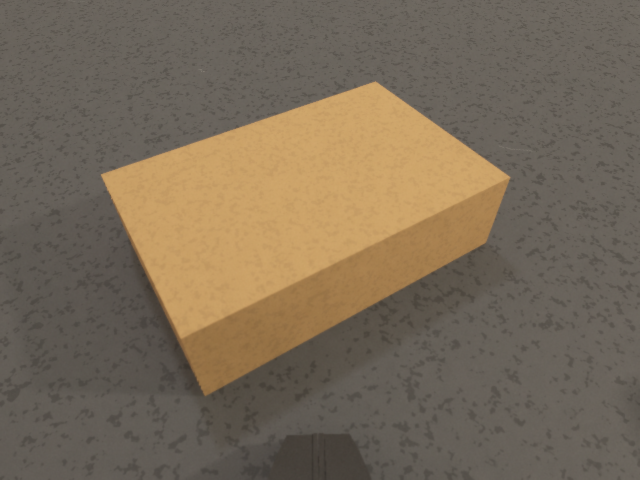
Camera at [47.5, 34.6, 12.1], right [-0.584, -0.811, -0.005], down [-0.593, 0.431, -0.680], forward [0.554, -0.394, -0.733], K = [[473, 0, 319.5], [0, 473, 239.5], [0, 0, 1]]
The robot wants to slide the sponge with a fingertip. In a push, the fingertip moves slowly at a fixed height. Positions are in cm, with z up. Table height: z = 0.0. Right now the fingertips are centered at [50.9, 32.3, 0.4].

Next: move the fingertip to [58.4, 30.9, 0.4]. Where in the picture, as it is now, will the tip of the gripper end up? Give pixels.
[223, 235]

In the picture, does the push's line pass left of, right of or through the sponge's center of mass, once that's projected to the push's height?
Left of it

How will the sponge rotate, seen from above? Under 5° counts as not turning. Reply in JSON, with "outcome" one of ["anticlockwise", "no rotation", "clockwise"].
{"outcome": "clockwise"}

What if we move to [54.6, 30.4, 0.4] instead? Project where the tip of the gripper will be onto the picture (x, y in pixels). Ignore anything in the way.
[298, 302]

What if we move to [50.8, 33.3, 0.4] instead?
[286, 471]

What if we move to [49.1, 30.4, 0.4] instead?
[429, 460]
